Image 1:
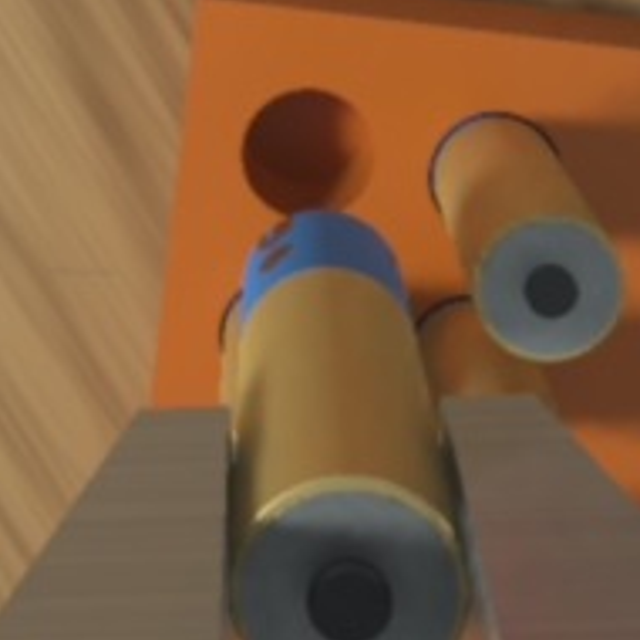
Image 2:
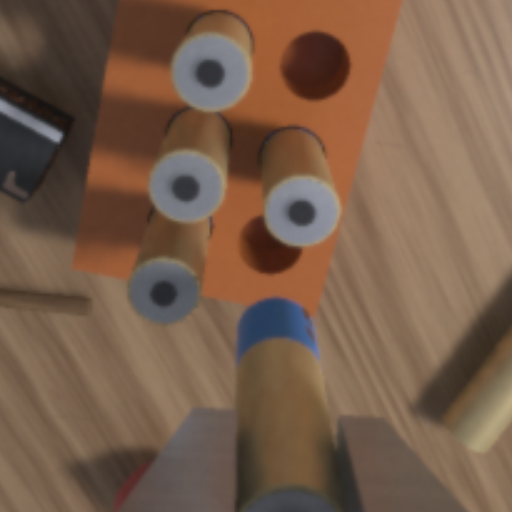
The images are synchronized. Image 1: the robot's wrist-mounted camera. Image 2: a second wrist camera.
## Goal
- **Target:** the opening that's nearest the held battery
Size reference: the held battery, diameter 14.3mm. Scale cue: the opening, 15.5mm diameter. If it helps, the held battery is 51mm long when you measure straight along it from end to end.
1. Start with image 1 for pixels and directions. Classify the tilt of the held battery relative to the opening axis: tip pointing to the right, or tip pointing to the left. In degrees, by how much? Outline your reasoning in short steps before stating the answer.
Tip at (322, 286)
50 mm back along its center line: (349, 595)
If it were straight, that would be at (353, 597)
The difference has a component of 4.0 px to the left
At about 17.09 px/mm, that's 4.0 / 17.09 = 0.2 mm
Its rear end leans asin(0.2 / 50) = 0° that way
Final answer: 0°

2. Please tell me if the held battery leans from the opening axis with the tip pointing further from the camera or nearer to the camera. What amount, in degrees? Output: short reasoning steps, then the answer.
If it were straight, the held battery would be seen about 21° from end-on
It's seen about 20° from end-on
Its rear end leans 21 - 20 = 1° nearer to the camera, so its tip points further from the camera
Final answer: further, 1°

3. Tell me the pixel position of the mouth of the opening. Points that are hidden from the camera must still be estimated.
(308, 154)

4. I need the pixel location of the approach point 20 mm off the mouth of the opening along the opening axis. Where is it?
(313, 209)

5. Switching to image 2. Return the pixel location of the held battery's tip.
(275, 331)

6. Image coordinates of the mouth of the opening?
(270, 244)

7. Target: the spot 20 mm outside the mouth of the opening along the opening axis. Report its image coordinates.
(272, 280)

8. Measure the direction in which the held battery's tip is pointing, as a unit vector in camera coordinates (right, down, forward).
[0.01, -0.28, 0.96]

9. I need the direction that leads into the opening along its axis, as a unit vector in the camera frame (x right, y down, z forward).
[0.02, -0.28, 0.96]

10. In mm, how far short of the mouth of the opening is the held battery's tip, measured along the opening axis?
41.7 mm

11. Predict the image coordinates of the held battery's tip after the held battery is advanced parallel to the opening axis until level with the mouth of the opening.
(269, 244)

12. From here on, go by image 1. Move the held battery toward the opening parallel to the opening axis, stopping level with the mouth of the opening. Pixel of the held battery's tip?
(309, 155)

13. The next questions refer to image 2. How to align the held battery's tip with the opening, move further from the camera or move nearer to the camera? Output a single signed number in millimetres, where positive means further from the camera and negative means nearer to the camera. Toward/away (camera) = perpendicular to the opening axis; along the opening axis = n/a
0.1
